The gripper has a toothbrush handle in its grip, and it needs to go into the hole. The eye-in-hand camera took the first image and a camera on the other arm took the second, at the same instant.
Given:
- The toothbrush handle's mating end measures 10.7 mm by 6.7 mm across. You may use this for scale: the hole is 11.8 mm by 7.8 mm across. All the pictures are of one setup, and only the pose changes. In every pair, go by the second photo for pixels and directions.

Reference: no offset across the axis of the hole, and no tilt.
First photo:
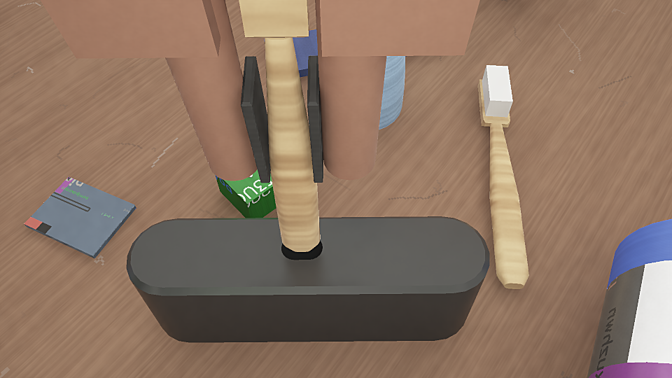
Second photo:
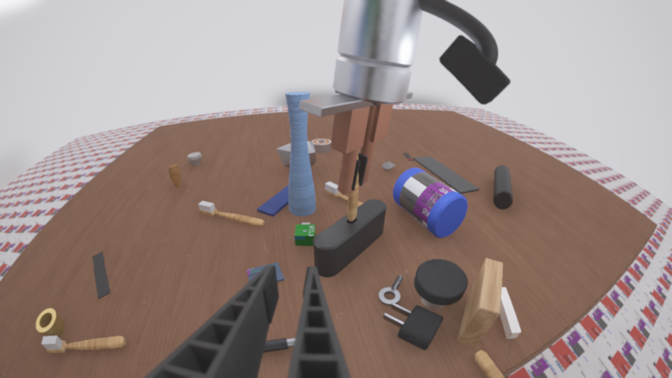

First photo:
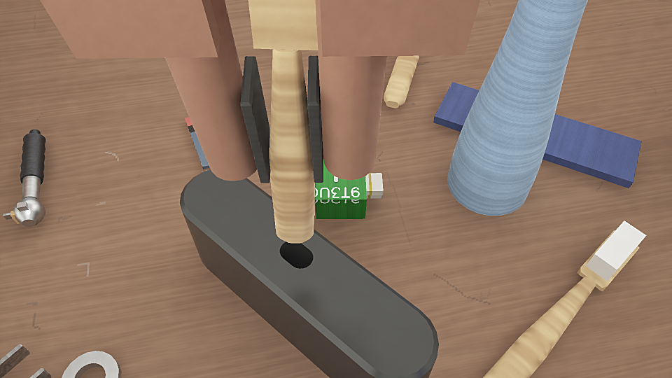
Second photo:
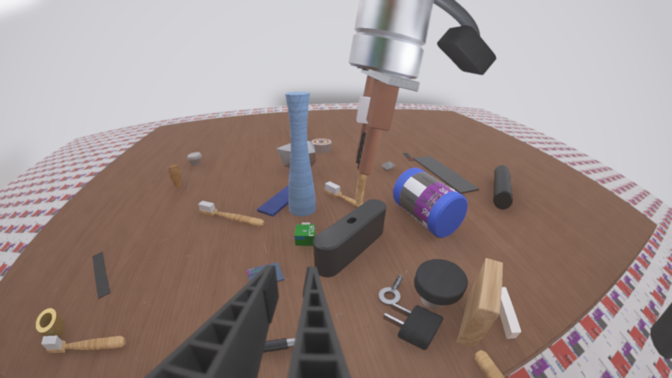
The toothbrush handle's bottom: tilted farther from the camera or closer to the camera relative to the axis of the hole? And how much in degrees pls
3.1 degrees closer
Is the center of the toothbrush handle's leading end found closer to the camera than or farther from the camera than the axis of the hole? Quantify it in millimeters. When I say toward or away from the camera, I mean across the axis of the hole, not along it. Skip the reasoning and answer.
1.7 mm farther
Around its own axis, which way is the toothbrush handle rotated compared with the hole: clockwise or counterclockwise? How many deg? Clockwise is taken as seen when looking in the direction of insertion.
41.7 degrees counterclockwise
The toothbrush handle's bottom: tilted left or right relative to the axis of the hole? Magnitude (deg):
4.5 degrees left
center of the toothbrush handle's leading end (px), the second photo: (358, 203)
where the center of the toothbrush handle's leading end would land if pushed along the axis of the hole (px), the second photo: (357, 219)
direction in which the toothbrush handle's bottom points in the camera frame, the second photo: [-0.09, 0.90, 0.42]

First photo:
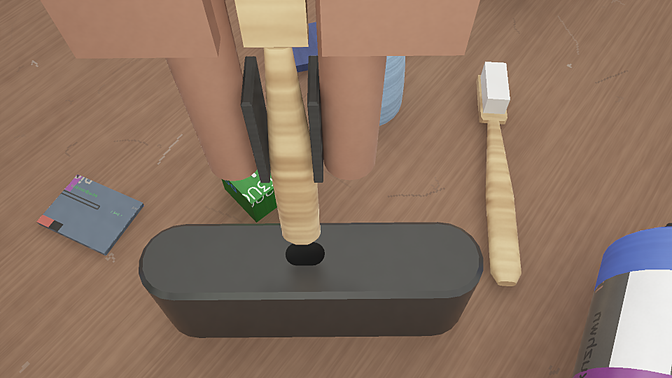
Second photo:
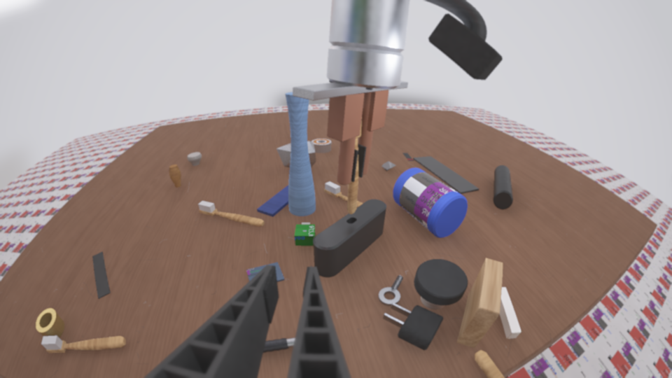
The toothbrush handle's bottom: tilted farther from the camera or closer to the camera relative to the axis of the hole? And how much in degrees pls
0.0 degrees
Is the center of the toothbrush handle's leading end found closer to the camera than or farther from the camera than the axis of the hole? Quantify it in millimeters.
0.1 mm closer
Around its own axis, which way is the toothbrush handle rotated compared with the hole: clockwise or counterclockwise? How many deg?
0.0 degrees
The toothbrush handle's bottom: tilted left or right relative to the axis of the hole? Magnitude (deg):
0.1 degrees right
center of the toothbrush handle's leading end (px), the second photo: (351, 212)
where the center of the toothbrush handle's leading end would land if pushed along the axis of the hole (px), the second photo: (351, 220)
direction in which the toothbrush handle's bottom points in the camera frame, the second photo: [-0.01, 0.89, 0.46]

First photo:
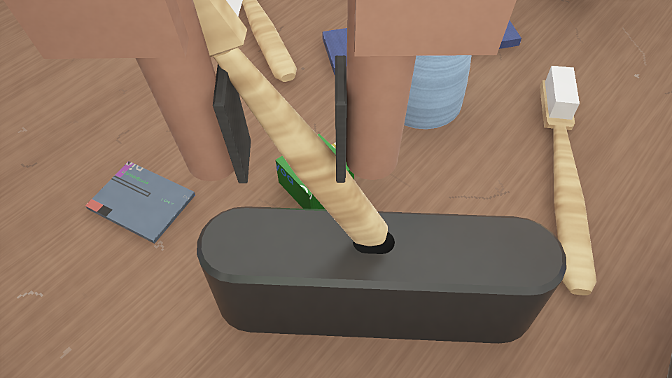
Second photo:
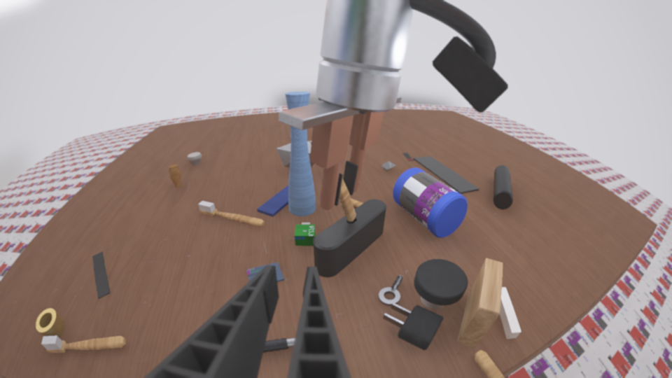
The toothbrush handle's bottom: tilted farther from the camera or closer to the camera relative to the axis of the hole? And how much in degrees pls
21.4 degrees farther
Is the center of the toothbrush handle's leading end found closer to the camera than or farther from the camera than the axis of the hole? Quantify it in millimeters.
0.2 mm farther
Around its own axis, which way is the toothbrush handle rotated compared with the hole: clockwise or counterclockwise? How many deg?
2.7 degrees clockwise
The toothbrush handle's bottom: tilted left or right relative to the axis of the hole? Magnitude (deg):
13.0 degrees right
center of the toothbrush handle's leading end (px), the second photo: (352, 219)
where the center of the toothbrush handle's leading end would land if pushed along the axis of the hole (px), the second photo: (351, 220)
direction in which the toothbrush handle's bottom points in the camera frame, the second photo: [0.25, 0.65, 0.72]

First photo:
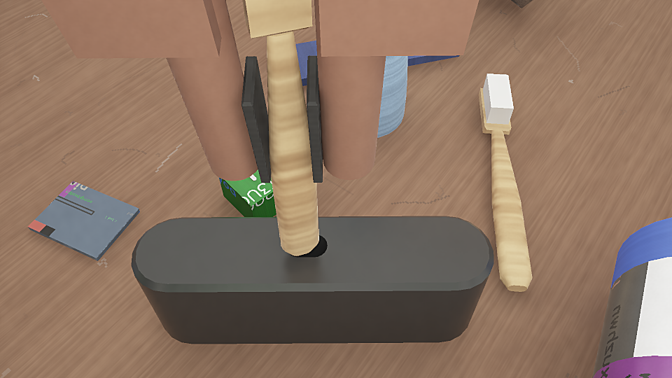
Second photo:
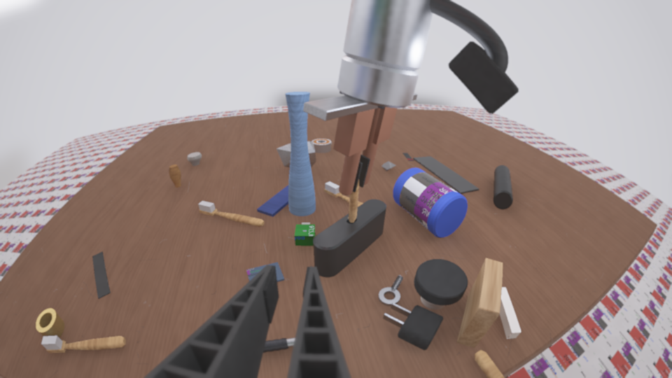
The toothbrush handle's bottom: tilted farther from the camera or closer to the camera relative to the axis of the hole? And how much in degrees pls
0.3 degrees farther
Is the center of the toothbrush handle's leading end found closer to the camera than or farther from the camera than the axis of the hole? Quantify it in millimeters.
2.4 mm closer
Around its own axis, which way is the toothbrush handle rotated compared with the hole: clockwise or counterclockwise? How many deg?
17.5 degrees counterclockwise
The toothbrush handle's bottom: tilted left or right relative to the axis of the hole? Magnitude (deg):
0.7 degrees left
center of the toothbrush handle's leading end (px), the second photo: (352, 220)
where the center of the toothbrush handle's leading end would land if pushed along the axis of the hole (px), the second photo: (352, 221)
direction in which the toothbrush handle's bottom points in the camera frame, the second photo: [-0.02, 0.88, 0.47]
